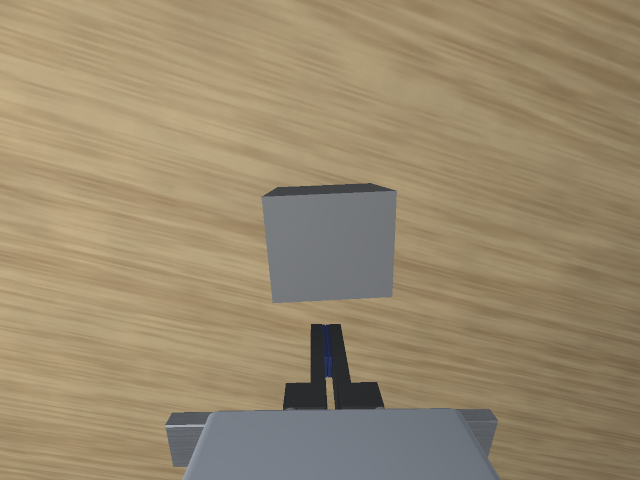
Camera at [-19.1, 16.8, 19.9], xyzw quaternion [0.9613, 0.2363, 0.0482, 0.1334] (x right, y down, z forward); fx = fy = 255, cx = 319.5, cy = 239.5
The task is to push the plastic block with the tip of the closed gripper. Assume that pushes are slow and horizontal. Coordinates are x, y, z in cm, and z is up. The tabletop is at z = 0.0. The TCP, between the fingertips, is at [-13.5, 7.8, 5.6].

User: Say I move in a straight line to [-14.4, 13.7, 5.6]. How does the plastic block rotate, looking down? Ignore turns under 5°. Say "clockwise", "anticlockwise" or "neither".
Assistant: anticlockwise
